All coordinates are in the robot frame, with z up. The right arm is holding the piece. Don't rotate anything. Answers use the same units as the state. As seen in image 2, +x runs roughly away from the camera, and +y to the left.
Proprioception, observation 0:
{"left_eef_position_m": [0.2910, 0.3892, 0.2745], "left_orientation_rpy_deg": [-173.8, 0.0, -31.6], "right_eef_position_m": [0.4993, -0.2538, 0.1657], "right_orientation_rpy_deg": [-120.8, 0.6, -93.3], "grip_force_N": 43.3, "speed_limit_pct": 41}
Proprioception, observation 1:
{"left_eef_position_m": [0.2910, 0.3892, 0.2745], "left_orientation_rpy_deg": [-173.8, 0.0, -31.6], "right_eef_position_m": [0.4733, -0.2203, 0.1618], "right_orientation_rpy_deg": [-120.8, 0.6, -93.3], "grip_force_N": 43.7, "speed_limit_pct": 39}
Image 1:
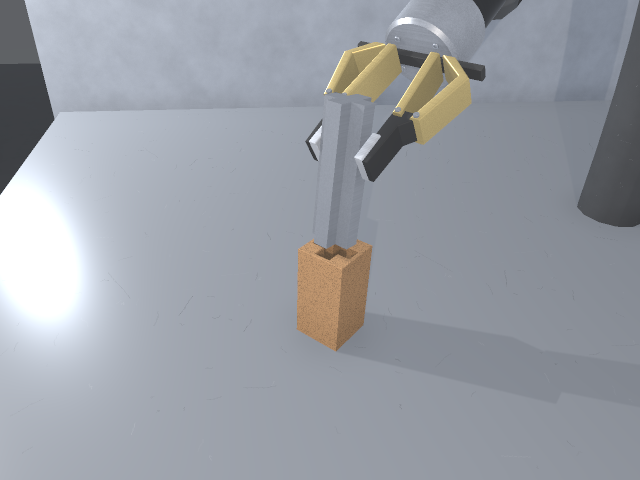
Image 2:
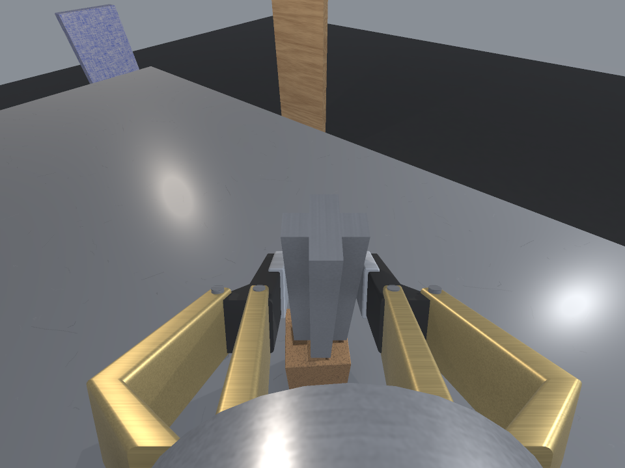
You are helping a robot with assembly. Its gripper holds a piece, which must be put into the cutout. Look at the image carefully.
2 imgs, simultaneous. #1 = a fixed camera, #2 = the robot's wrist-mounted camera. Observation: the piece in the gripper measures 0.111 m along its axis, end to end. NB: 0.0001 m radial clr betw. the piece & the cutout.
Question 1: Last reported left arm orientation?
[-173.8, 0.0, -31.6]

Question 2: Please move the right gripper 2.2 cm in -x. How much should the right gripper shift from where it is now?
[-0.0220, 0.0000, 0.0000]
